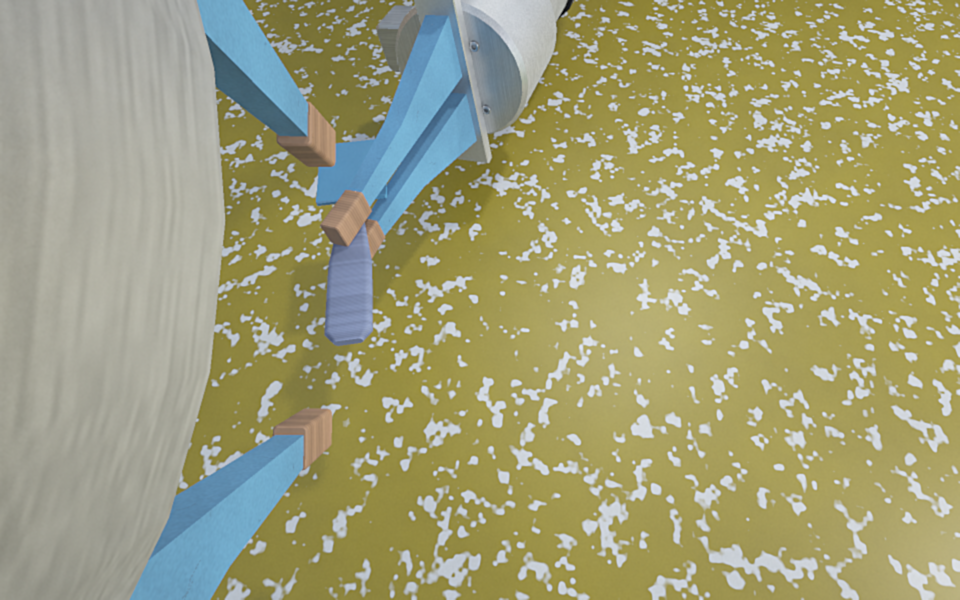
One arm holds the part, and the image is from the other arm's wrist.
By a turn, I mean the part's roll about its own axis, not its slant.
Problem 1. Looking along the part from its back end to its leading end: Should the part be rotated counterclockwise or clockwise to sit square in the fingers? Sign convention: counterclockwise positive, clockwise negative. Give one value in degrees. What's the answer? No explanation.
-8.7
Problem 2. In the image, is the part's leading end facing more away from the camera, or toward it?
Toward
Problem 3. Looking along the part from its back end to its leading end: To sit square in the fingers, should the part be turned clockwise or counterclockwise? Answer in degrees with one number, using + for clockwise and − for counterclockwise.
8.7
